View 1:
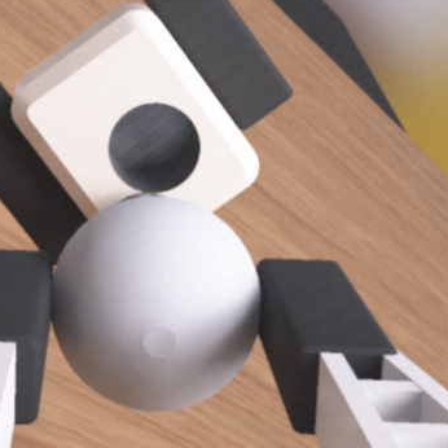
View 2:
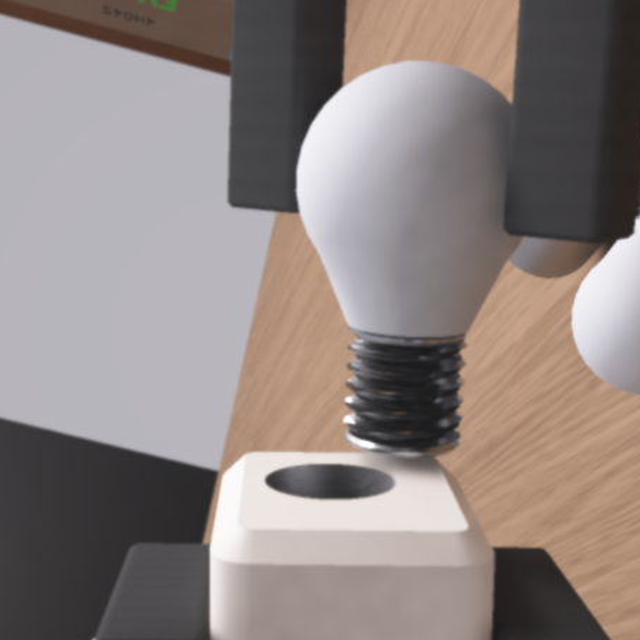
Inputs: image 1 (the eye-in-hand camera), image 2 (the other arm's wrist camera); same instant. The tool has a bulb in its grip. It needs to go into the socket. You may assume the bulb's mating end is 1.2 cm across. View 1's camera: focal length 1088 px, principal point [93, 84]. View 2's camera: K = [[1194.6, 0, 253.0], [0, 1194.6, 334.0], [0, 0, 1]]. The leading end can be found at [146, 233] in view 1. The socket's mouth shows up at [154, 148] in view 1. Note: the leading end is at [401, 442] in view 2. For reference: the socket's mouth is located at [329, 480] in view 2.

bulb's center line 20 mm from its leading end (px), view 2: [412, 245]
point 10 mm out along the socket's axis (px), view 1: [161, 165]
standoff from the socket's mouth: 2 mm
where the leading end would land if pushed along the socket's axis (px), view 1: [145, 229]
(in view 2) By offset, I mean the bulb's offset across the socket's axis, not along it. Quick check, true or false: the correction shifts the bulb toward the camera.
True
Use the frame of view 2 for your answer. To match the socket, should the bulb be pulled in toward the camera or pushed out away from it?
Pulled in
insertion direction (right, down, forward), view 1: [-0.03, -0.16, 0.99]
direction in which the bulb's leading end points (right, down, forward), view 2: [-0.03, 0.98, 0.19]
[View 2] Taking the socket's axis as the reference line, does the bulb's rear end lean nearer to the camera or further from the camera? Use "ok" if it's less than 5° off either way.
ok
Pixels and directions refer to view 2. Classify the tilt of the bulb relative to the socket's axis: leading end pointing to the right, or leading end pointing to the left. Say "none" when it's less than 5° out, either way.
none
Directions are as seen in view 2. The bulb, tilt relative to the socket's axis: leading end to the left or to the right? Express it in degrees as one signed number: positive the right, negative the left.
-2
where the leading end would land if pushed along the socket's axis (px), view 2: [401, 458]
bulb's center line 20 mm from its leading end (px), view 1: [152, 283]
